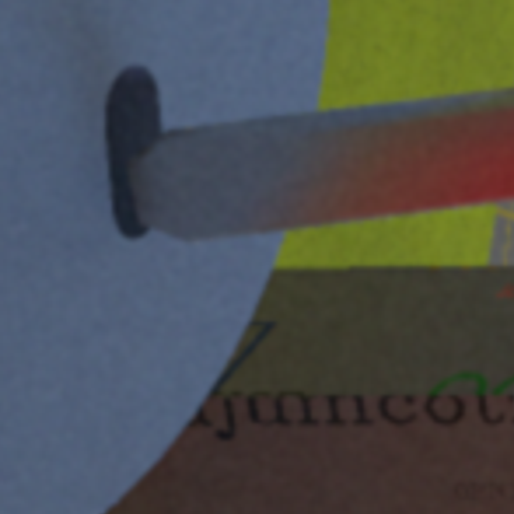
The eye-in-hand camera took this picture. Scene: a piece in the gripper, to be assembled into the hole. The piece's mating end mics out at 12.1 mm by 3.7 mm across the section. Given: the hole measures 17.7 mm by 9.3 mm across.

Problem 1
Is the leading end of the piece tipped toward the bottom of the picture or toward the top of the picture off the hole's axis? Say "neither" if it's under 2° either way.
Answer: Down
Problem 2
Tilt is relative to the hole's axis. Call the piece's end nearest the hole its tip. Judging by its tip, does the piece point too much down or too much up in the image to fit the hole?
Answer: down
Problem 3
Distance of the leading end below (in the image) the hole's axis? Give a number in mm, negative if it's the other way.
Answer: 4
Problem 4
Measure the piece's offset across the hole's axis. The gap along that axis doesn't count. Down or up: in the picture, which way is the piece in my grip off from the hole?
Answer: down
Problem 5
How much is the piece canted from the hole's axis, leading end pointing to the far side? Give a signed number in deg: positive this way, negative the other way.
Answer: -3.2
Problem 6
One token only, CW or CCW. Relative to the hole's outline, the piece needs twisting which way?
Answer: CW
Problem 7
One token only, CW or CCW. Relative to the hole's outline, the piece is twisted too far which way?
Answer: CCW
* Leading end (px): (138, 191)
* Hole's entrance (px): (136, 151)
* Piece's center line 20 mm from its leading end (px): (345, 165)
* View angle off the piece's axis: 63.4°
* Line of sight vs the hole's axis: 59.9°
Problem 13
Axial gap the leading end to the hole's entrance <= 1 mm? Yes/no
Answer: Yes
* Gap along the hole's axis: 1 mm
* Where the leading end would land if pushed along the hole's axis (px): (133, 191)
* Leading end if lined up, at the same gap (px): (141, 151)
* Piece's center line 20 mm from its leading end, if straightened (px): (339, 190)
